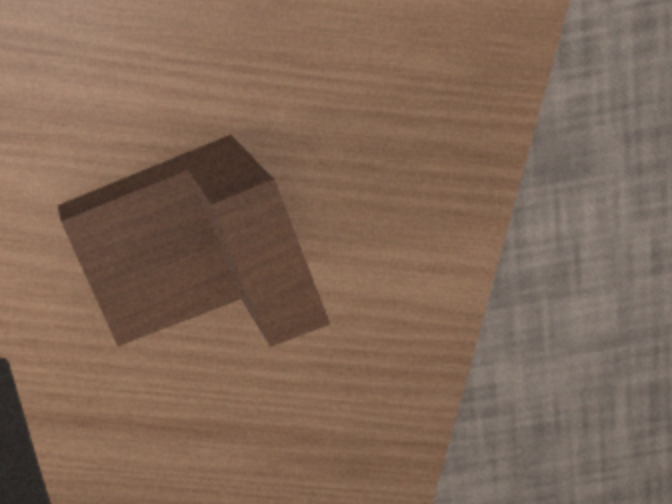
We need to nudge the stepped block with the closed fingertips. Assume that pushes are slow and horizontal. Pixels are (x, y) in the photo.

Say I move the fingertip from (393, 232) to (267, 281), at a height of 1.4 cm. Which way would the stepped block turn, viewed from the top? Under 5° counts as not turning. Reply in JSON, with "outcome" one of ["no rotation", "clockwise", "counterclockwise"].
{"outcome": "clockwise"}
